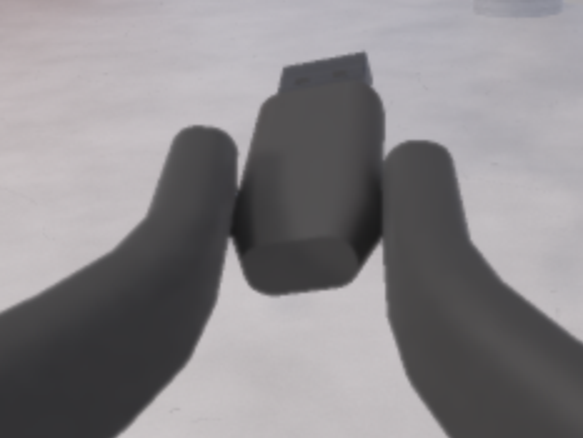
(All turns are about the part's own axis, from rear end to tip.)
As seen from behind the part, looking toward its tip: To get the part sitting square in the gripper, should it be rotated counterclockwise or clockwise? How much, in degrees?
Clockwise, 17°
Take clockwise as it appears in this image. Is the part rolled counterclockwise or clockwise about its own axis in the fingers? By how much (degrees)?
Counterclockwise, 17°
